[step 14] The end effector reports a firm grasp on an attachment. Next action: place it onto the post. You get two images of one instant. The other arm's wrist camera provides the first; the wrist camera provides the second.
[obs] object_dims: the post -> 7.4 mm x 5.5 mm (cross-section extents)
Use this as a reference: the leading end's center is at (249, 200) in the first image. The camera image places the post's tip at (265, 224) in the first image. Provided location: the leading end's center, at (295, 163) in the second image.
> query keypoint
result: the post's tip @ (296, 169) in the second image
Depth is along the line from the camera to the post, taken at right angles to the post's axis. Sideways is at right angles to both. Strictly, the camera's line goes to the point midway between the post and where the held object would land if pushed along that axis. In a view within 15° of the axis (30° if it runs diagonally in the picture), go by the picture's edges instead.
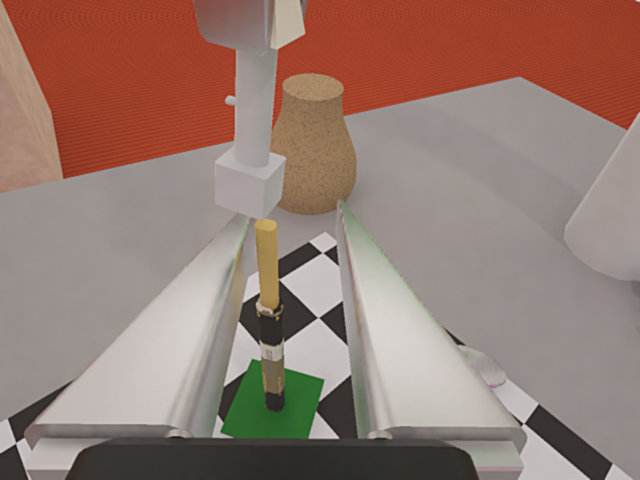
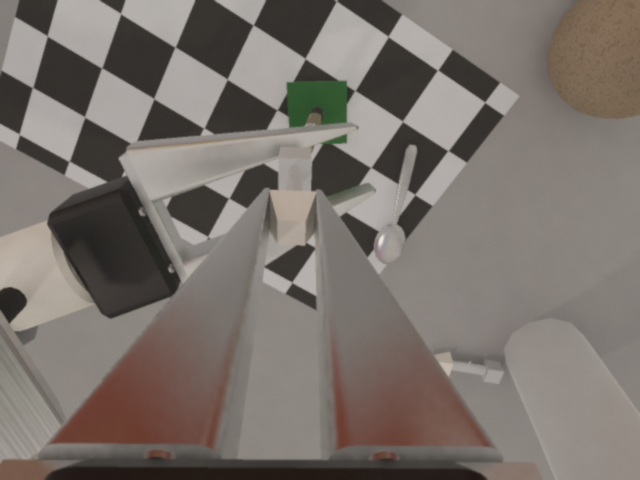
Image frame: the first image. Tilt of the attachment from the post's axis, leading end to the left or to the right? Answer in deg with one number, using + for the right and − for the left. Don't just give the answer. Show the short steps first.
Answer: Leading end at (249, 200)
30 mm back along its center line: (253, 116)
If it were straight, that would be at (242, 118)
The difference has a component of 11.5 px to the right
At about 3.57 px/mm, that's 11.5 / 3.57 = 3.2 mm
Its back end leans asin(3.2 / 30) = 6° that way, so its leading end points to the left
Final answer: -6

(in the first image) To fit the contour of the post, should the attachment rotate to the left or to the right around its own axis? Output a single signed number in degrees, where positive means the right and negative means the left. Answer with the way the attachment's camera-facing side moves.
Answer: 4

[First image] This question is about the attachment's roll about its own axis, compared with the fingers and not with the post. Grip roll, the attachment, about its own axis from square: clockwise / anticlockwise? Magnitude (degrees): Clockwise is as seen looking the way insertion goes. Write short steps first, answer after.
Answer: Across its leading end, its midline runs from (226, 192) to (273, 209)
Square in the fingers, that would run from (226, 192) to (273, 209)
So it's rolled about 0°
Final answer: 0°

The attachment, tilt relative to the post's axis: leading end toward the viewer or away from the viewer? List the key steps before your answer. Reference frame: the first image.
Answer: Leading end at (249, 200)
30 mm back along its center line: (253, 116)
If it were straight, that would be at (242, 118)
The difference has a component of 2.6 px away from the viewer
At about 1.74 px/mm, that's 2.6 / 1.74 = 1.5 mm
Its back end leans asin(1.5 / 30) = 3° that way, so its leading end points toward the viewer
Final answer: toward

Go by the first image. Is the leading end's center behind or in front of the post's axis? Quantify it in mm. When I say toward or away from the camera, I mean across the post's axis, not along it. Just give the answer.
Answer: behind, 2.9 mm

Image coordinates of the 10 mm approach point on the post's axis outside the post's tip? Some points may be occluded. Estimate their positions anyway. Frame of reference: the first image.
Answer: (264, 202)

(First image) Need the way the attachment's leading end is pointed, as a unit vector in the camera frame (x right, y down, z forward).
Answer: [-0.15, 0.74, 0.65]

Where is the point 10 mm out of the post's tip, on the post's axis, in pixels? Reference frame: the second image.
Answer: (294, 175)

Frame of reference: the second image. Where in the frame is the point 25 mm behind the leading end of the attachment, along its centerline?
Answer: (294, 184)

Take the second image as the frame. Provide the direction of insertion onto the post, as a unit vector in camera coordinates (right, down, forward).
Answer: [0.07, -0.44, 0.90]

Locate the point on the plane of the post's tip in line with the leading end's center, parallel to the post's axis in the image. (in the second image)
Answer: (297, 158)

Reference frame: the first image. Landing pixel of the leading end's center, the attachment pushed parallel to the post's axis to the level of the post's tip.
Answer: (251, 219)

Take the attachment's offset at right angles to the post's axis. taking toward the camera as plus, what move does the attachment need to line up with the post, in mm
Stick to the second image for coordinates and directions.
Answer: -5.4 mm

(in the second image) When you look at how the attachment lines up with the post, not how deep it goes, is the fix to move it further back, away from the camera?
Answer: Yes

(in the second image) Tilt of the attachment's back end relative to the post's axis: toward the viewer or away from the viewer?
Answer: away
